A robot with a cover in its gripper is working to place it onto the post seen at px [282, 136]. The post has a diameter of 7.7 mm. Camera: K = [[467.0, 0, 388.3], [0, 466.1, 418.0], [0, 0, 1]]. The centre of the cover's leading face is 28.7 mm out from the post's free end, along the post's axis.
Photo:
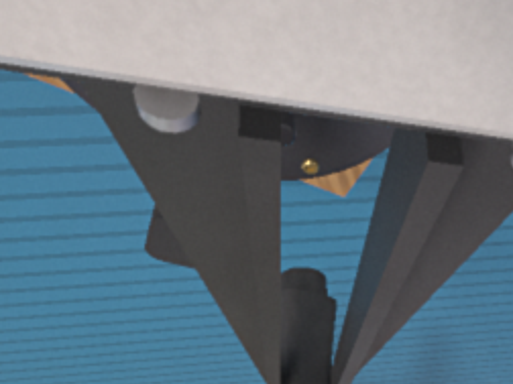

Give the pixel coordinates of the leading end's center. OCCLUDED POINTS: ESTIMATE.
(303, 279)
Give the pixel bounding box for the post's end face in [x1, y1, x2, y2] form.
[270, 127, 293, 145]
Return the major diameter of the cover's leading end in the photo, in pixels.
48
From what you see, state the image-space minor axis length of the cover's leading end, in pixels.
24
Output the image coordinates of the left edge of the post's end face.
(270, 135)
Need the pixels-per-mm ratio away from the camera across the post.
2.9
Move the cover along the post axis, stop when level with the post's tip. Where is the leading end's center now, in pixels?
(302, 205)
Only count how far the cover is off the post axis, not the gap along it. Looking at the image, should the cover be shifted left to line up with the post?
Yes
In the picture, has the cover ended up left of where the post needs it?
No
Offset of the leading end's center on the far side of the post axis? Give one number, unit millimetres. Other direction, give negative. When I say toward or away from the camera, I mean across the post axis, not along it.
27.9
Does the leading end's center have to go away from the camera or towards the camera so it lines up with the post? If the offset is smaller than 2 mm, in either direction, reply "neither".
Towards
